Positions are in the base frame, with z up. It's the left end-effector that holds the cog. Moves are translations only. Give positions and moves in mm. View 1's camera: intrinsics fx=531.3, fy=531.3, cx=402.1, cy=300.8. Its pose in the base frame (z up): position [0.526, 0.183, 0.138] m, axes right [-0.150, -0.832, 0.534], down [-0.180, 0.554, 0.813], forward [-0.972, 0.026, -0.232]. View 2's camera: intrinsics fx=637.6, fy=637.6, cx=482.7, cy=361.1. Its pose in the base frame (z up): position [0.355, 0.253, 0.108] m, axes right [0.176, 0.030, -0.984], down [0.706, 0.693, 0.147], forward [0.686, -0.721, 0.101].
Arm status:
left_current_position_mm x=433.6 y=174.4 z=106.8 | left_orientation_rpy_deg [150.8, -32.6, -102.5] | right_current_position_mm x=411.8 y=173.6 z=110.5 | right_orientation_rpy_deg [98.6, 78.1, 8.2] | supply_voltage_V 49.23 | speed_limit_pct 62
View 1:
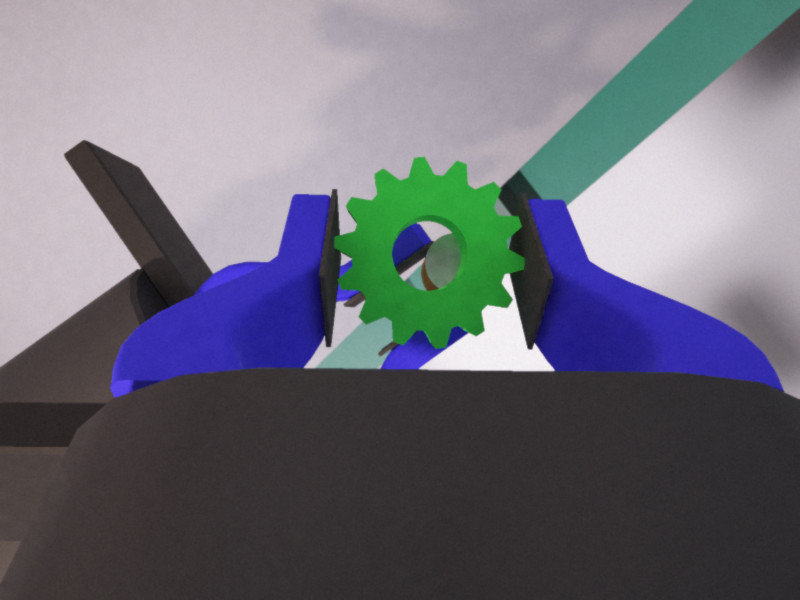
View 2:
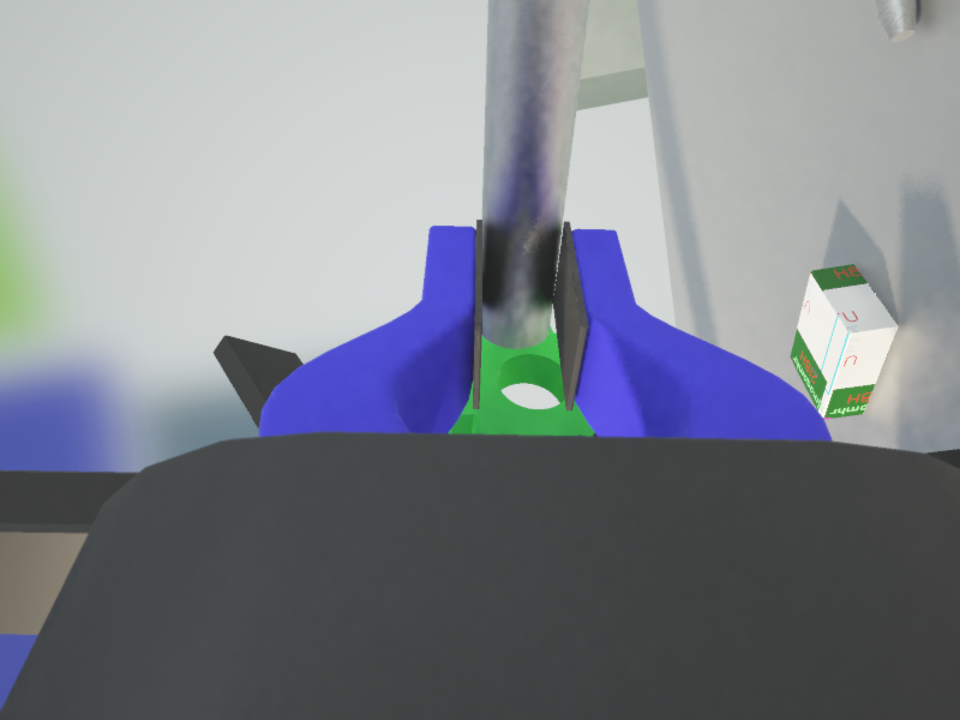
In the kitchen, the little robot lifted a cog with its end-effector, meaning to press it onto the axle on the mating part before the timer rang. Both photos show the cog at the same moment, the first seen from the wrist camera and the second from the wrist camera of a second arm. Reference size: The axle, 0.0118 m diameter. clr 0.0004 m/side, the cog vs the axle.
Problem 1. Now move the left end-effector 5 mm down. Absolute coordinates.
x=433.6 y=174.4 z=101.8
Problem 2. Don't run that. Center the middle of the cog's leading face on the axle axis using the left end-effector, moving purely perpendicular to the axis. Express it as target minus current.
x=-0.5 y=-4.0 z=3.6
